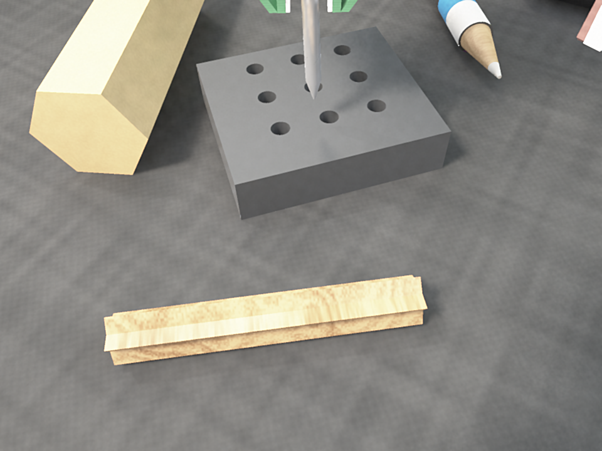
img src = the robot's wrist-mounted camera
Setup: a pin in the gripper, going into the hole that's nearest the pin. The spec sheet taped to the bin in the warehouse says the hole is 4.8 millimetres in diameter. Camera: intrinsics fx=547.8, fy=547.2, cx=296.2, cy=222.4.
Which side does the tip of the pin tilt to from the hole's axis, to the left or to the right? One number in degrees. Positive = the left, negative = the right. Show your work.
Tip at (314,98)
20 mm back along its center line: (310,19)
If it were straight, that would be at (313,21)
The difference has a component of 2.3 px to the left
At about 4.86 px/mm, that's 2.3 / 4.86 = 0.5 mm
Its top leans asin(0.5 / 20) = 1° that way, so its tip points to the right
So: -1
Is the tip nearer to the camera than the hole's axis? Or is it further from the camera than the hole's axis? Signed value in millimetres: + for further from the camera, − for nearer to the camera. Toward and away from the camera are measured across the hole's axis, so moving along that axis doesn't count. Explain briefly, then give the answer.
Tip at (314,98), hole at (329,116)
Gap along the axis ≈ 6.9 mm
Pushed straight in, it lands at (314,121)
Its miss has a component of 4.2 px nearer to the camera
Scale that way ≈ 2.73 px/mm
Offset = 4.2 / 2.73 = 1.5 mm
So: -1.5
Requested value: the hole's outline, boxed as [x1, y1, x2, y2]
[319, 110, 338, 123]
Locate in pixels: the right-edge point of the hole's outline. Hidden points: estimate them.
(338,116)
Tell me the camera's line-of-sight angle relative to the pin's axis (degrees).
53
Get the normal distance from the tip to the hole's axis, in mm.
3.9
